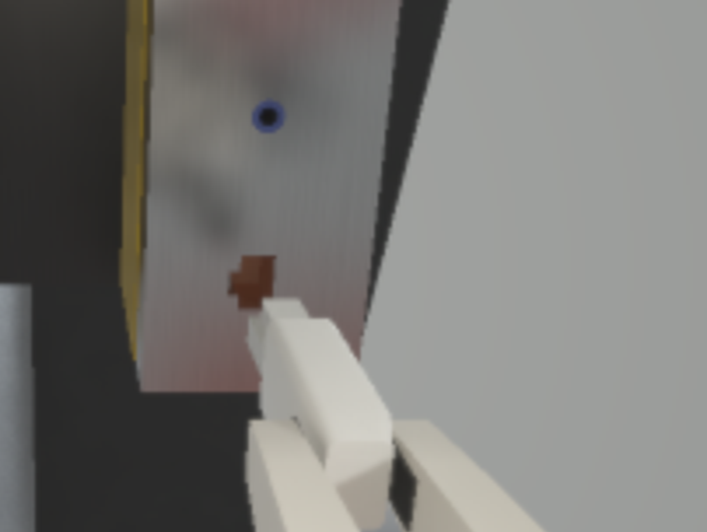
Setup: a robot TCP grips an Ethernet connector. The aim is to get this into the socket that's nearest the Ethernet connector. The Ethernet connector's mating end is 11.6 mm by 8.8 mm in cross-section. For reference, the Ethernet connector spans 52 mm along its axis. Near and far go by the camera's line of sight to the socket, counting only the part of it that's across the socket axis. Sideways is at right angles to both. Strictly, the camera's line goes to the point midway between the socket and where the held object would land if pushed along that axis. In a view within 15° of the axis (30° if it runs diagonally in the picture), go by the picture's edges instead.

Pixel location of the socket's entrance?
(256, 283)
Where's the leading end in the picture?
(278, 329)
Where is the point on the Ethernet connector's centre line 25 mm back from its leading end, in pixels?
(310, 394)
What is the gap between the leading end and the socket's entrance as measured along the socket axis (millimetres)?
30.1
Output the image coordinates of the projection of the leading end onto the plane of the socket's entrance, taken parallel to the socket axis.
(249, 269)
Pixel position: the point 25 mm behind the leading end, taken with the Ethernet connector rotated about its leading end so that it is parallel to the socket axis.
(309, 393)
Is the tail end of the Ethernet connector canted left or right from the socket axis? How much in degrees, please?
0°
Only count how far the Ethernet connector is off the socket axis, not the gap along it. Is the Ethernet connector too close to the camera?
Yes.
